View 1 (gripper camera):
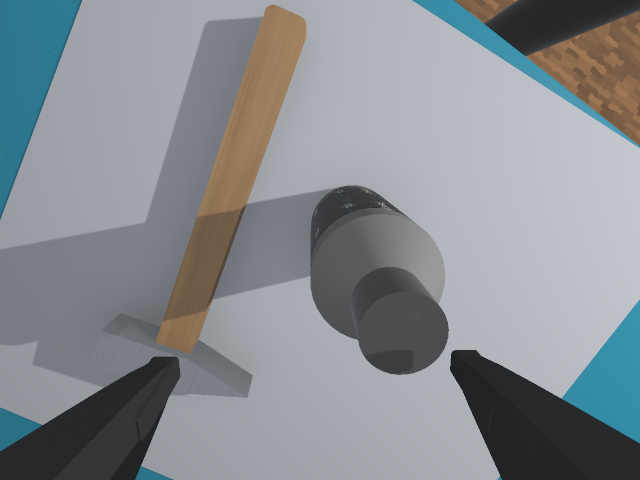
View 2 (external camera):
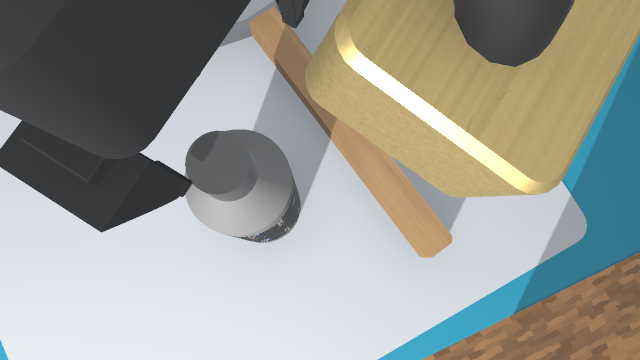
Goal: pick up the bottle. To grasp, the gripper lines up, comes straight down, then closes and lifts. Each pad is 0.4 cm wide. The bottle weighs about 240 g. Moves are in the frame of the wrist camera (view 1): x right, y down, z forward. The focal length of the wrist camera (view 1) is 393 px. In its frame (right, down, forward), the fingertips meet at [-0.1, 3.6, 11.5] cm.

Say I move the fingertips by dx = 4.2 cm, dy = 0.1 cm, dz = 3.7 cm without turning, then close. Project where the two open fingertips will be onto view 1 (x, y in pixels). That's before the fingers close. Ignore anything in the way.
[324, 338] and [527, 334]

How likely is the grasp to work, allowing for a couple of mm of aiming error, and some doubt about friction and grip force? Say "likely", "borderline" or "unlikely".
unlikely

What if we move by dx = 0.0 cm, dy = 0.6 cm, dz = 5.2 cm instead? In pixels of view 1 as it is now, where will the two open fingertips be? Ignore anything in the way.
[223, 340] and [409, 337]

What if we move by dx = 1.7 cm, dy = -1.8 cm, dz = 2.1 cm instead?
[252, 294] and [479, 290]

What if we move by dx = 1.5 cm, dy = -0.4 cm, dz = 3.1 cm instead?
[250, 327] and [461, 323]

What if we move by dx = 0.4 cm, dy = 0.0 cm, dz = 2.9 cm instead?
[219, 340] and [434, 336]

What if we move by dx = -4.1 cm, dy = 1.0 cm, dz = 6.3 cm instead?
[139, 342] and [314, 339]

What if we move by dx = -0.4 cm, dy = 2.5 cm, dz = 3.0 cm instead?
[196, 409] and [411, 404]
